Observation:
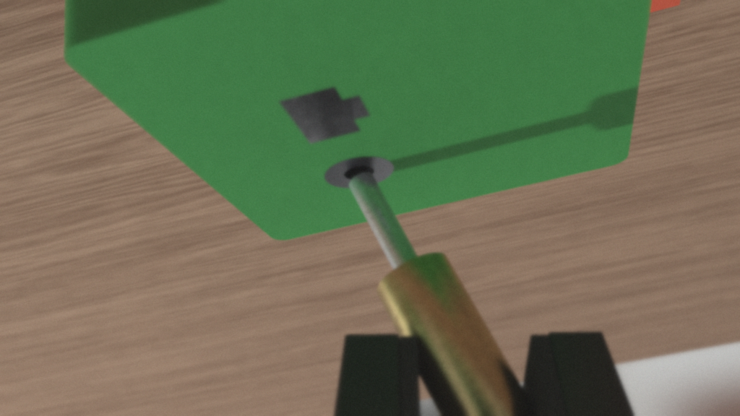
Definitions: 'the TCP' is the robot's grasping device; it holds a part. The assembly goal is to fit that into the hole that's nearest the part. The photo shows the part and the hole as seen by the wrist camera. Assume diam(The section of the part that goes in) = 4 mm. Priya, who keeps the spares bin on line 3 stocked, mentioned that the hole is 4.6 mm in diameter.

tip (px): (359, 177)
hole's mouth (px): (359, 172)
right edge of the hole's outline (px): (374, 170)
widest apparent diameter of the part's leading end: 18 px
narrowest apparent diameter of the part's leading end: 9 px
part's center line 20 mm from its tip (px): (418, 287)
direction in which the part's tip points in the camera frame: [-0.42, -0.78, 0.47]
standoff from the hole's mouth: 0.6 mm
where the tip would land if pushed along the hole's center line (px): (358, 174)
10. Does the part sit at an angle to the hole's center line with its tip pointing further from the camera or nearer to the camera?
further
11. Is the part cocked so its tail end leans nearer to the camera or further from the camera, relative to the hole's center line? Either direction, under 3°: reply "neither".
nearer
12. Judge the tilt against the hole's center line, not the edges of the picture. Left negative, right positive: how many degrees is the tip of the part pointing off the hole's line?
-17.1°
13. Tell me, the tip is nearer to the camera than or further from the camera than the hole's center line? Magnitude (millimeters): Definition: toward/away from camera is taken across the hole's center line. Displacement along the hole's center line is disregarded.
further, 0.6 mm
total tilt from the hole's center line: 18.4°
